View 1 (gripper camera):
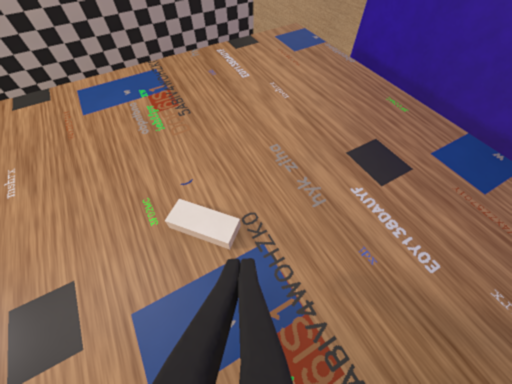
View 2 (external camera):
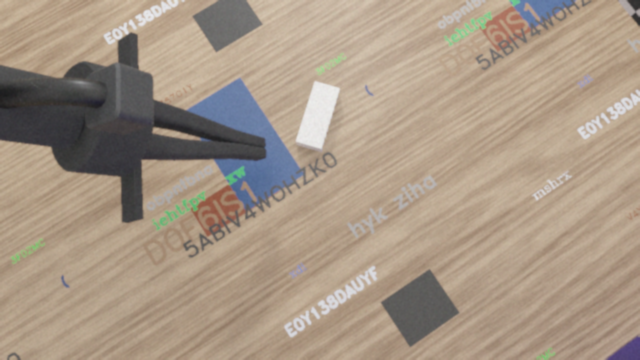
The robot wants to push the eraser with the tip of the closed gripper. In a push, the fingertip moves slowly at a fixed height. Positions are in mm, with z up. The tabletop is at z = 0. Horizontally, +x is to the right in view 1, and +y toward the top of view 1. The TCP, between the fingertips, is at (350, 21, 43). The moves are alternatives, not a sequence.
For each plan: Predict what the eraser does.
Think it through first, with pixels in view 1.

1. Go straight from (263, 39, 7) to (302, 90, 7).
Center of mass: (203, 223)
Path: (136, 261) to (193, 207)
Looking along the push, its line passes 19 mm left of the center of mass.
Pushing on the left turns it clockwise.
Answer: It slides, and turns clockwise by about 45° (seen from above).

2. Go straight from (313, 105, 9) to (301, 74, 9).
Center of mass: (203, 223)
Path: (207, 192) to (190, 221)
Looking along the push, its line passes 11 mm right of the center of mass.
Pushing on the right turns it counterclockwise.
Answer: It slides, and turns counterclockwise by about 40° (seen from above).
